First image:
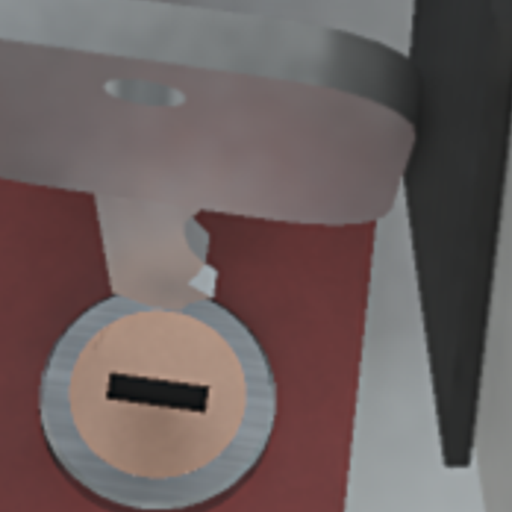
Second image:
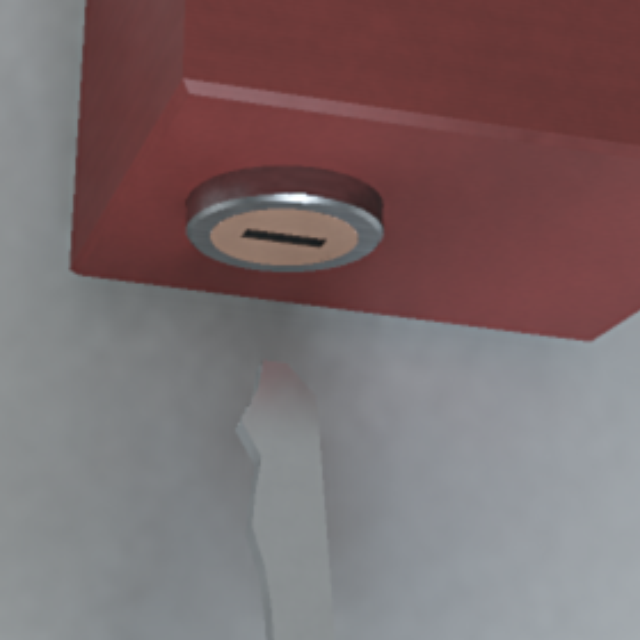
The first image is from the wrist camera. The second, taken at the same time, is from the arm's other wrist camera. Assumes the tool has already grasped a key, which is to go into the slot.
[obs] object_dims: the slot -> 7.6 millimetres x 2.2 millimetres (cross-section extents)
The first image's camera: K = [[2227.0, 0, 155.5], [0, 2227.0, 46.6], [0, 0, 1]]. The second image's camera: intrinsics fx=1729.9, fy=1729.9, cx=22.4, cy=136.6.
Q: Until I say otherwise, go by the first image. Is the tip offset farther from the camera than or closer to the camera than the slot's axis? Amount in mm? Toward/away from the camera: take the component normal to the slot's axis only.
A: farther, 3.0 mm
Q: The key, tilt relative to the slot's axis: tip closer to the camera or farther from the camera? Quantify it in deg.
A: farther, 11.6 degrees
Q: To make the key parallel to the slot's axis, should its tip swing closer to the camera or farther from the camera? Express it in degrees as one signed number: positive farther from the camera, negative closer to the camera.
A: -11.6
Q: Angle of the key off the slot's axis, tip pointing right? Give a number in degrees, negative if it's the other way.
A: 1.3
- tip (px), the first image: (166, 295)
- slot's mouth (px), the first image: (157, 392)
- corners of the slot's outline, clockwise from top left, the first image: (109, 372), (210, 386), (206, 413), (105, 399)
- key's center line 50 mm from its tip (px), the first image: (151, 87)
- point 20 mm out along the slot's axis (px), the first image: (160, 284)
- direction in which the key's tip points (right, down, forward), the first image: [0.02, 0.32, 0.95]
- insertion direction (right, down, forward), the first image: [-0.01, 0.50, 0.87]
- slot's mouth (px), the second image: (283, 238)
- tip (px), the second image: (271, 366)
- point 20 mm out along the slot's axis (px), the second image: (283, 452)
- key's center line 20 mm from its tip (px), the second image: (284, 578)
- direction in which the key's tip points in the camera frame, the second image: [0.03, -0.80, 0.60]
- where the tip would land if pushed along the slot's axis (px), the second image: (272, 249)
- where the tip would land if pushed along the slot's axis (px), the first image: (164, 356)
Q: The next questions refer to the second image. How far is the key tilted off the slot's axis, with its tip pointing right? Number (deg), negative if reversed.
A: -3.4
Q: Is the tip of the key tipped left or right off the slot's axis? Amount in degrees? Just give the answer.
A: left, 3.4 degrees
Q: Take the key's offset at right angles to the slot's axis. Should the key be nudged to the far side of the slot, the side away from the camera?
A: No
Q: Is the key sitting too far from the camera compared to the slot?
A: Yes
